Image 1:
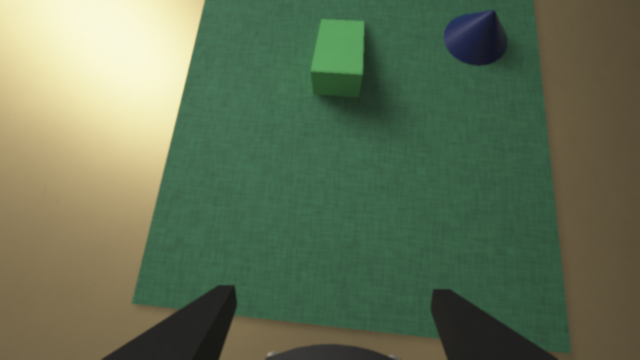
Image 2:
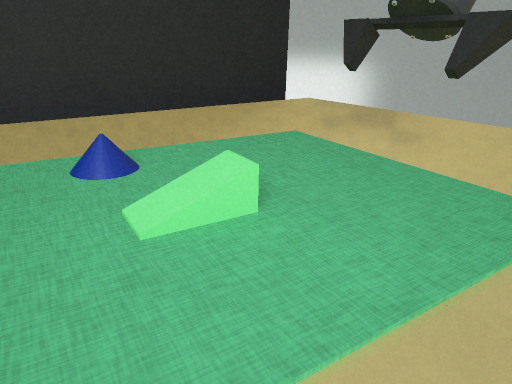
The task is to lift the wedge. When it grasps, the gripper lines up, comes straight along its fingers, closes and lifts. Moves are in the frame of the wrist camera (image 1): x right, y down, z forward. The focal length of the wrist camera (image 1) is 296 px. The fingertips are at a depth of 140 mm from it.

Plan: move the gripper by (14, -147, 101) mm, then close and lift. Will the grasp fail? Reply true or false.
false

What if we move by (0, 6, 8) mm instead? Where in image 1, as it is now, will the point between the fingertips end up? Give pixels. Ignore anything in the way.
(332, 302)

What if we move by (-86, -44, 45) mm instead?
(191, 197)

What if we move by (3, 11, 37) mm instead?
(334, 290)

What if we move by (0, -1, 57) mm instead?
(328, 261)

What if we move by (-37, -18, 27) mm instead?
(264, 245)

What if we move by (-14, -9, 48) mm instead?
(307, 252)
